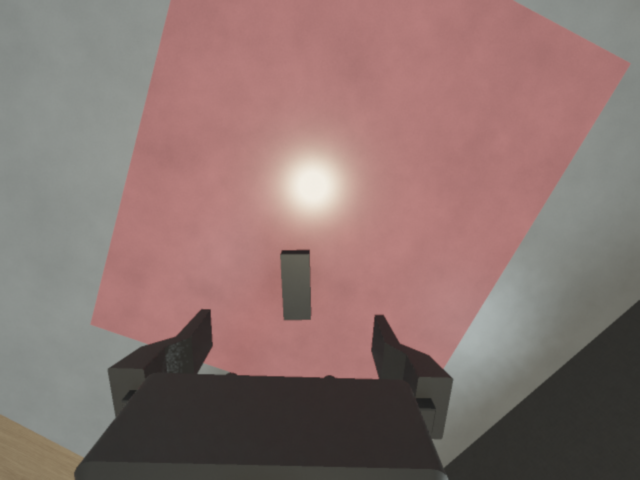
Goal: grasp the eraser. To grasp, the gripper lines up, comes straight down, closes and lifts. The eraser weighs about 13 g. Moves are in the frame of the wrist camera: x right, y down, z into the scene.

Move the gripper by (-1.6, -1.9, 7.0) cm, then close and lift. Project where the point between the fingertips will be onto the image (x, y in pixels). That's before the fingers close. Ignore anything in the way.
(280, 278)

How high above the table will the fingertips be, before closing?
1.8 cm

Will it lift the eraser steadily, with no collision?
No.

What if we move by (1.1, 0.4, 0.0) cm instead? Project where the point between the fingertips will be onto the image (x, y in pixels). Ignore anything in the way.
(313, 338)

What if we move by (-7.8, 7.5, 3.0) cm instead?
(175, 433)

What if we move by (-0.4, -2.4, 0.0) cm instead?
(284, 285)

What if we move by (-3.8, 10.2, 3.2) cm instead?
(238, 473)

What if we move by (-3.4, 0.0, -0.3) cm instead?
(227, 332)

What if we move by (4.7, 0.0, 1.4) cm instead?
(374, 323)

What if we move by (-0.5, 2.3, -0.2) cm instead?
(282, 374)

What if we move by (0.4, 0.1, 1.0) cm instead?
(300, 327)
